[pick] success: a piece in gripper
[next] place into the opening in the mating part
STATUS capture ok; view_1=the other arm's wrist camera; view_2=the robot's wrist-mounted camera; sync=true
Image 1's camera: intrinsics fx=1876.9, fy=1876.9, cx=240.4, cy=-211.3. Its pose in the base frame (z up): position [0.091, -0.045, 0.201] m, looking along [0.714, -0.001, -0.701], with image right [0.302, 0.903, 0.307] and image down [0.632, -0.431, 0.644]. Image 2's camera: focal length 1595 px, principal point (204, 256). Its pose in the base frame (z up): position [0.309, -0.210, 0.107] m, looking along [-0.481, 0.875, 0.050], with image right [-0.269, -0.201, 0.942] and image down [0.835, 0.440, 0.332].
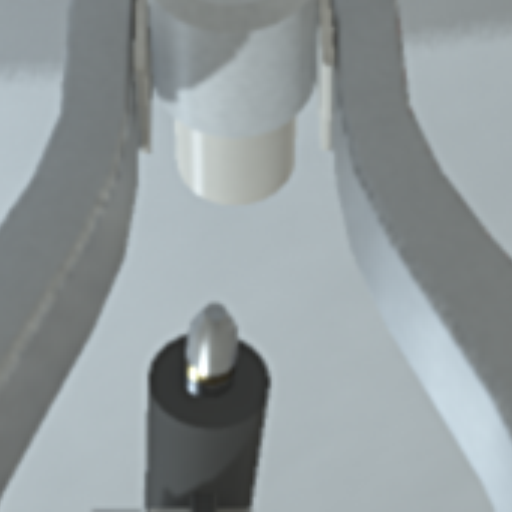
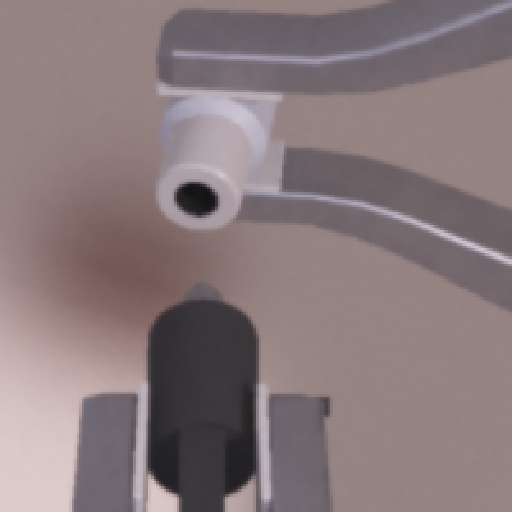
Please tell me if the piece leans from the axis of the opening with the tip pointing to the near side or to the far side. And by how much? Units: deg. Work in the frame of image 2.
far side, 7°

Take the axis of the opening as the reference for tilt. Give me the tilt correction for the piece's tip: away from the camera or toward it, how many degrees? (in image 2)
Toward the camera, 7°

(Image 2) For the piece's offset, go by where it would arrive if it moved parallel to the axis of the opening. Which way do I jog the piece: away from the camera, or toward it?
away

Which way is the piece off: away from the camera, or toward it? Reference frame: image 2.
toward

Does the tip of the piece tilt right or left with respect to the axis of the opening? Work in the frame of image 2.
left

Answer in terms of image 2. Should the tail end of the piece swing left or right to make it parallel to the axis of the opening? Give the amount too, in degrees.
left, 8°
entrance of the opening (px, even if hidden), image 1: (236, 159)
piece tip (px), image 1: (215, 311)
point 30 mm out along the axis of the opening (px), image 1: (240, 362)
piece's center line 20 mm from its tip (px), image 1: (201, 465)
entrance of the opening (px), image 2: (196, 199)
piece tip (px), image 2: (203, 288)
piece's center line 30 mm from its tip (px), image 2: (201, 502)
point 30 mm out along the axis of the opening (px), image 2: (143, 396)
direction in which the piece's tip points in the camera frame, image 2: [0.00, -0.61, 0.80]
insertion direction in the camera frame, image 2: [0.17, -0.66, 0.73]
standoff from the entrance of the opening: 16.2 mm
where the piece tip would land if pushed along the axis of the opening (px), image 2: (228, 188)
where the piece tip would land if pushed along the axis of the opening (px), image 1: (211, 196)
